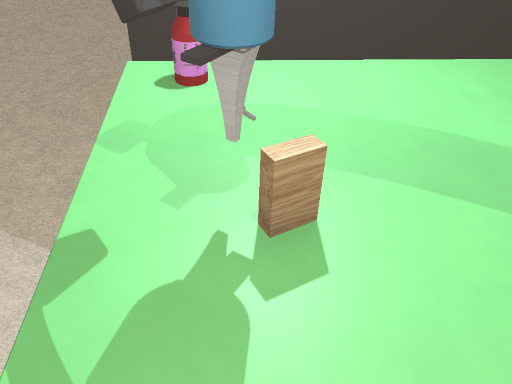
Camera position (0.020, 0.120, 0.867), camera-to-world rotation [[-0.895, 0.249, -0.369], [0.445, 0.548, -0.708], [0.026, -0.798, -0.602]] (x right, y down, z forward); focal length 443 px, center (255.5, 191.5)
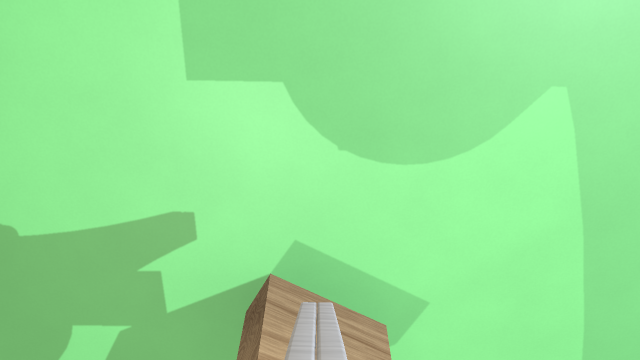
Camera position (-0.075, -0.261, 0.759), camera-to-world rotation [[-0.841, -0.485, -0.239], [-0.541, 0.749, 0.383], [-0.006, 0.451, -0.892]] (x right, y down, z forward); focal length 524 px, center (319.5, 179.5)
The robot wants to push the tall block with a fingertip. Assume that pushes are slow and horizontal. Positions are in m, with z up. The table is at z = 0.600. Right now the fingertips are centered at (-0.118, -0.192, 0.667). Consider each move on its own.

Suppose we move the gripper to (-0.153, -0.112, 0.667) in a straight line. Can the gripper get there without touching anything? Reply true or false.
false

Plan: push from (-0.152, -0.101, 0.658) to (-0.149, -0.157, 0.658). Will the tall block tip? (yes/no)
yes

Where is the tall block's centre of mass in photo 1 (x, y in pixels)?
(290, 186)

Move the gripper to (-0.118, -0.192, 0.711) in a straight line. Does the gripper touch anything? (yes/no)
no
